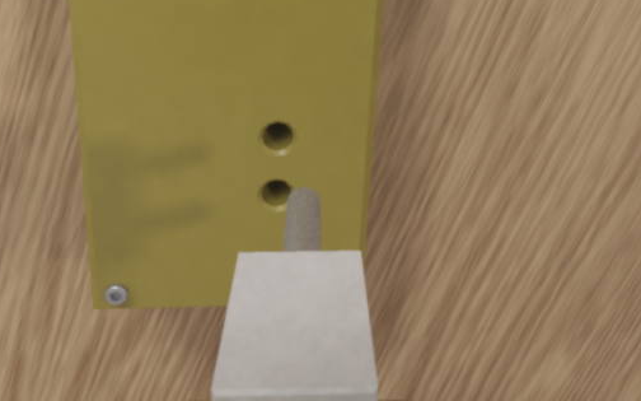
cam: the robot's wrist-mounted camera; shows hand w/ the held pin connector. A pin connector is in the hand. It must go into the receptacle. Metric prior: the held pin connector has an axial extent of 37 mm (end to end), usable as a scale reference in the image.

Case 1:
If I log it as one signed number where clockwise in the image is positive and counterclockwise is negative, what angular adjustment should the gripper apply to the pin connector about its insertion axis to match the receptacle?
3°
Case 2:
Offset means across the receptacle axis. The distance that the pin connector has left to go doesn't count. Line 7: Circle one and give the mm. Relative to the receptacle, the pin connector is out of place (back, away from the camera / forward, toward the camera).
Forward, toward the camera, 2.2 mm
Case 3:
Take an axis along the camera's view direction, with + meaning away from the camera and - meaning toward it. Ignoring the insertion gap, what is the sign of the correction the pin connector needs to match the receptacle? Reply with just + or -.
+
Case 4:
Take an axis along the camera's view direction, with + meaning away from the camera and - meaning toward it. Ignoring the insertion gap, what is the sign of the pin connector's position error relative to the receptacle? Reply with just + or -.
-
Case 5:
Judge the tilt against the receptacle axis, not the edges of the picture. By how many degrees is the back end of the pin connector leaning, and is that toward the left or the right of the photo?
4°, toward the left.
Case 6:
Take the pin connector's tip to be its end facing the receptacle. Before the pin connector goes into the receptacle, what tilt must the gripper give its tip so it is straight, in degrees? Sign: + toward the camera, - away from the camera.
+2°
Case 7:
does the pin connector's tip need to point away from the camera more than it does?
no
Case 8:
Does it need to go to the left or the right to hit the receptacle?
left
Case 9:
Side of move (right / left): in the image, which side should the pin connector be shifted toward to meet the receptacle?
Left
